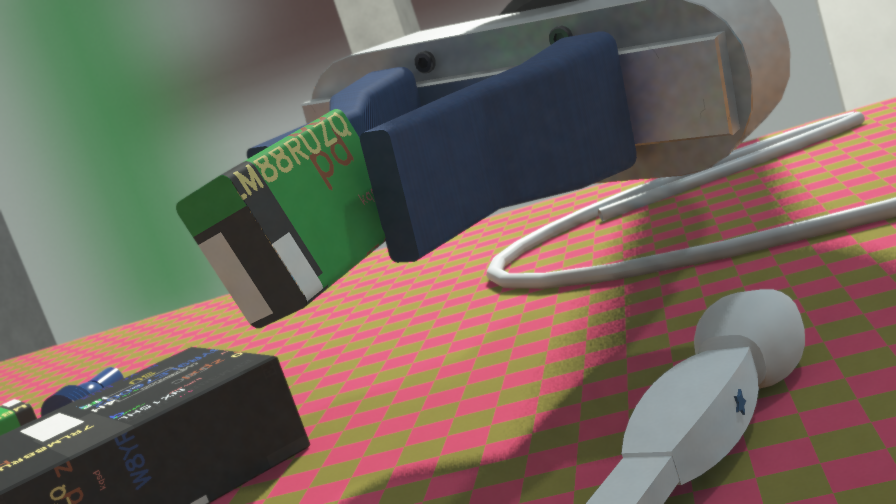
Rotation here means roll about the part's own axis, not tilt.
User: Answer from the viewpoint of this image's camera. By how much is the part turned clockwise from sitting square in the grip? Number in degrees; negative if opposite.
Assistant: -18

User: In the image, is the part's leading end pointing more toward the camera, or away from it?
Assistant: Toward
